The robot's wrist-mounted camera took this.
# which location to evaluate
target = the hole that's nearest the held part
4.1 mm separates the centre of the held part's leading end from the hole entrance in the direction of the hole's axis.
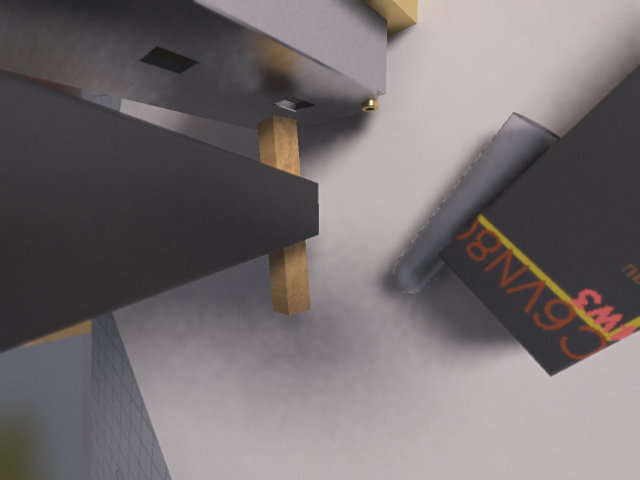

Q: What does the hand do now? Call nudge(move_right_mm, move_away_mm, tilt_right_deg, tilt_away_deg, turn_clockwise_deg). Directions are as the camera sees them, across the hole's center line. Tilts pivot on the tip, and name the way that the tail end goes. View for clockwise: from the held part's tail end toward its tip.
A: nudge(4.8, -1.5, -4, 1, 6)
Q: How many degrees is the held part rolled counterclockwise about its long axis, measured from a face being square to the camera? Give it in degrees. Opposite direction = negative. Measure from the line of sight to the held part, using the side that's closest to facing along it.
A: -36
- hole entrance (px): (294, 104)
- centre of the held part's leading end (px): (276, 121)
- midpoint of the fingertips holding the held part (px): (289, 209)
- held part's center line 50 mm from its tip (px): (291, 302)
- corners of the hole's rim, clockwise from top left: (273, 104), (293, 97), (315, 105), (295, 111)
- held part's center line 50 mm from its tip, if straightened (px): (277, 302)
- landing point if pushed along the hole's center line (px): (276, 105)
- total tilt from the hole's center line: 5 degrees
